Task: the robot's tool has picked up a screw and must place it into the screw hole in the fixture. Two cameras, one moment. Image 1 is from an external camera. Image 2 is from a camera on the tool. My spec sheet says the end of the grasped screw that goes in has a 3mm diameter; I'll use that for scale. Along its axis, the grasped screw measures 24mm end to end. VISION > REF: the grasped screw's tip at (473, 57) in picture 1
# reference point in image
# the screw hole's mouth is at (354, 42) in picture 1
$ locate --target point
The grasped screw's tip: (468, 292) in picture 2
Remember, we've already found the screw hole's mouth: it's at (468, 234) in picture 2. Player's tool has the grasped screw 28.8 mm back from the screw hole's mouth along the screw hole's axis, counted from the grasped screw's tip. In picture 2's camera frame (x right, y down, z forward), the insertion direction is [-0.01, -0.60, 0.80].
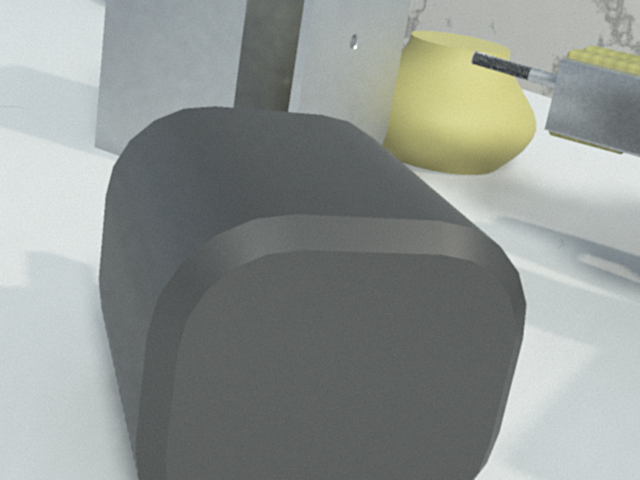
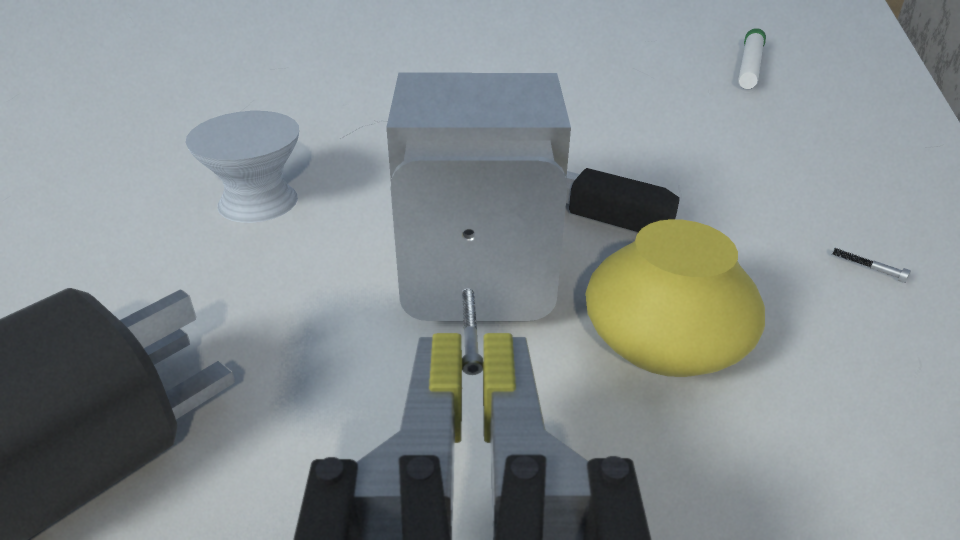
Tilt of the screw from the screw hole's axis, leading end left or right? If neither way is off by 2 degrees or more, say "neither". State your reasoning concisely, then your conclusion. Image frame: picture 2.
Leading end at (468, 292)
20 mm back along its center line: (471, 354)
If it were straight, that would be at (467, 351)
The difference has a component of 4.3 px right
At about 4.65 px/mm, that's 4.3 / 4.65 = 0.9 mm
Its tail end leans asin(0.9 / 20) = 3° that way, so its leading end points left
Final answer: Left
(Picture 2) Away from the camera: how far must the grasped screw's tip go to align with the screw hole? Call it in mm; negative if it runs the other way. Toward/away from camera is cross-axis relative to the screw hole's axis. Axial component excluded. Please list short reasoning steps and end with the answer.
Picture 2: leading end at (468, 292), screw hole at (468, 234)
Picture 1: leading end at (473, 57), screw hole at (354, 42)
Let g be the gap along the axis, d the offset away from picture 2's camera, and s the offset to the right in picture 2
s ≈ -0.1 mm
In picture 2 it looks 13.7 mm out along the axis: 0.56 g + 0.83 d = 13.7
In picture 1 it looks 25.3 mm out along the axis: 0.89 g + 0.07 d + 0.45 s = 25.3
Solving: g = 28.7 mm, d = -2.9 mm
Final answer: 2.9
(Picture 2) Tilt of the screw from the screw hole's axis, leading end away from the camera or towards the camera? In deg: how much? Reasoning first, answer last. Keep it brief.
Leading end at (468, 292)
20 mm back along its center line: (471, 354)
If it were straight, that would be at (467, 351)
The difference has a component of 3.5 px away from the camera
At about 3.38 px/mm, that's 3.5 / 3.38 = 1.0 mm
Its tail end leans asin(1.0 / 20) = 3° that way, so its leading end points towards the camera
Final answer: Towards, 3 degrees
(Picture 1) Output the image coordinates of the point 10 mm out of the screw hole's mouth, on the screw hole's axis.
(393, 51)
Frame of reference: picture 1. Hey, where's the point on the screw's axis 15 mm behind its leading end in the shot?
(540, 77)
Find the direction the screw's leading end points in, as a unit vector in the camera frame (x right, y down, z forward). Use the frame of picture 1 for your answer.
[-0.86, -0.34, 0.38]
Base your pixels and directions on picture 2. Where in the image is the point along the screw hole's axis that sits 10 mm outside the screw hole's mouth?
(468, 256)
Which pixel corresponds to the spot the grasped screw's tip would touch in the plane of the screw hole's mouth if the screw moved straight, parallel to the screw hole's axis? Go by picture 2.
(468, 225)
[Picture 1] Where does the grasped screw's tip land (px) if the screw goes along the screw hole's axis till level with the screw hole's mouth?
(356, 28)
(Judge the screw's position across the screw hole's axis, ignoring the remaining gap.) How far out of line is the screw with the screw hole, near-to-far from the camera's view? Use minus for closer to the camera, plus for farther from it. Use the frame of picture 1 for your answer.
-0.6 mm
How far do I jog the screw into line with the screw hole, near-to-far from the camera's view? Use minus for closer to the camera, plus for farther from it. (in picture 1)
+0.6 mm
